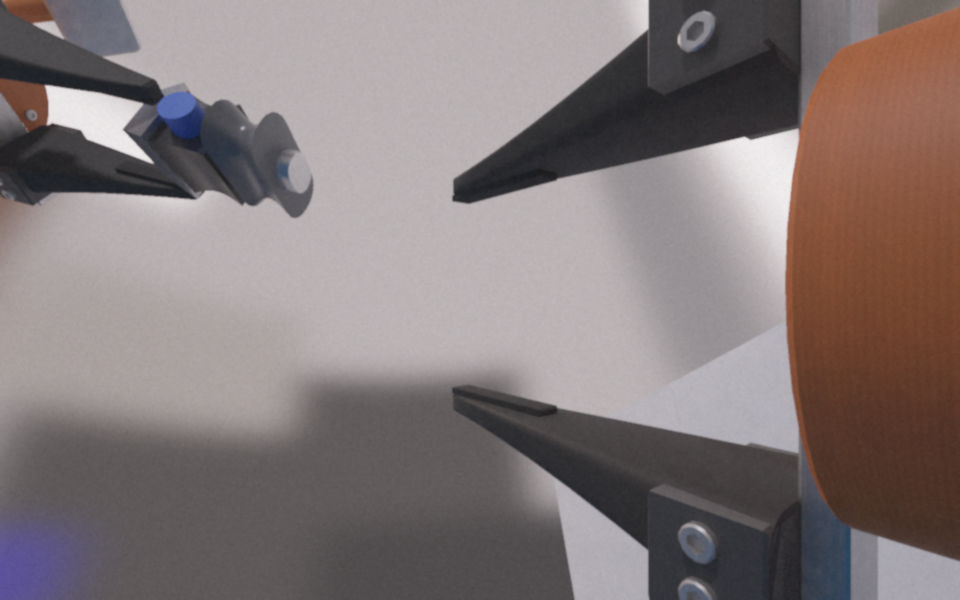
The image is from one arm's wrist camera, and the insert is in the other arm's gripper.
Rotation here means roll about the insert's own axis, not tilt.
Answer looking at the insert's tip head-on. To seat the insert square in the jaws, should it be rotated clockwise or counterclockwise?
clockwise
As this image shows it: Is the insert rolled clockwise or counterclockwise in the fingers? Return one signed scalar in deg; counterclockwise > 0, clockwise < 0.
17
